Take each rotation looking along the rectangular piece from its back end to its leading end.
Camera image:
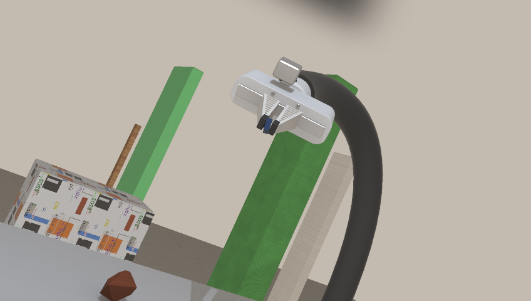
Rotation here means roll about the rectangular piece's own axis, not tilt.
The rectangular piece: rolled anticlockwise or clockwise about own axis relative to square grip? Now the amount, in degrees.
8 degrees clockwise

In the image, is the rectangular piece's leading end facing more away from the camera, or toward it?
toward
